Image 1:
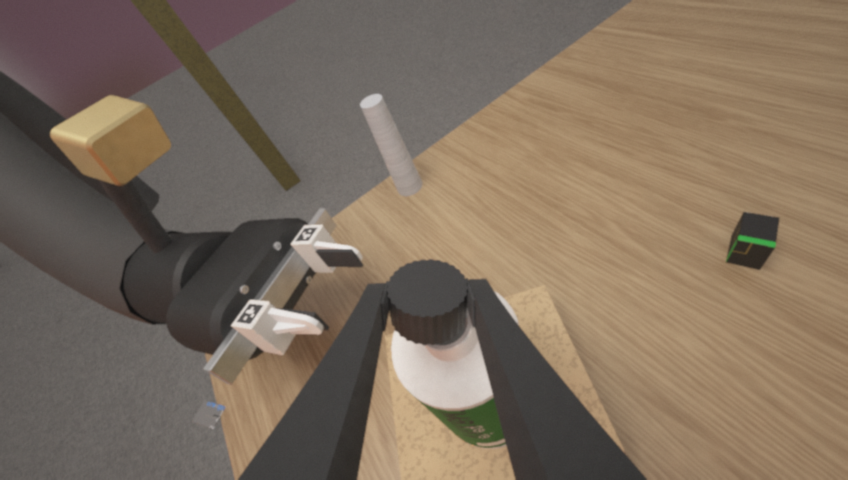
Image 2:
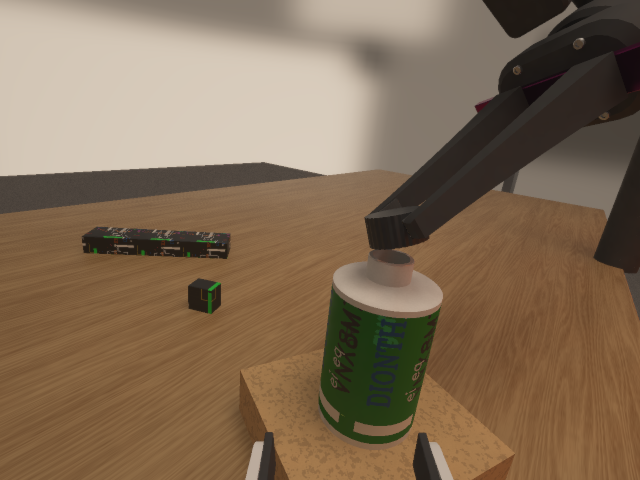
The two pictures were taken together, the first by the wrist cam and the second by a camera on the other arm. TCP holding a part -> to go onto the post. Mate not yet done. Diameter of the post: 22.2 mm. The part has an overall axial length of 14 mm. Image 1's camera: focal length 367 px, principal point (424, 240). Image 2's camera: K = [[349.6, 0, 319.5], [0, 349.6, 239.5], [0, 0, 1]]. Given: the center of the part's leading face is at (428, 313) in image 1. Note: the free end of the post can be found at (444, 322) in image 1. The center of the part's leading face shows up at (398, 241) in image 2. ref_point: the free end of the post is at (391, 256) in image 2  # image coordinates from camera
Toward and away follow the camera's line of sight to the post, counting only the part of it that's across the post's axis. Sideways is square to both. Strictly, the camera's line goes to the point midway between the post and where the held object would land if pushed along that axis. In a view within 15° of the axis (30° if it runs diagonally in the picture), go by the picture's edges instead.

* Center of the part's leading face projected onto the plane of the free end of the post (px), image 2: (395, 259)
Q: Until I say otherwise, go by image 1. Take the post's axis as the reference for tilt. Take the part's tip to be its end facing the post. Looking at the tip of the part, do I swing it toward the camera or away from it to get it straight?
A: Away
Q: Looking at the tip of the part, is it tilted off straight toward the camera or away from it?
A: Toward
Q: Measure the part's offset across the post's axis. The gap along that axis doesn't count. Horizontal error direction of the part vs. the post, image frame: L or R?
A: L
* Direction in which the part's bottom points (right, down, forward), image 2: [0.20, 0.97, 0.15]
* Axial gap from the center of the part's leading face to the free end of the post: 8.8 mm
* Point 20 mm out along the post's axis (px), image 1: (429, 296)
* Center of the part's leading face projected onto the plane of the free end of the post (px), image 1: (435, 324)
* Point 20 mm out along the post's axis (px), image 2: (398, 216)
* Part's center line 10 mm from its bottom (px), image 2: (395, 220)
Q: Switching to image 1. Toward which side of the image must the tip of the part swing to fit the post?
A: Right
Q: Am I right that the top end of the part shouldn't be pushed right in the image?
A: Yes
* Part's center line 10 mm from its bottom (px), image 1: (427, 294)
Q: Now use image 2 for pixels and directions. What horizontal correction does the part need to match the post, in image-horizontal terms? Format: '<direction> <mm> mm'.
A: left 2.1 mm
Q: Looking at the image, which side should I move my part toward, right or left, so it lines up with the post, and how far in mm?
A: Left, 2.1 mm
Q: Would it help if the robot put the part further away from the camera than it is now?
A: Yes
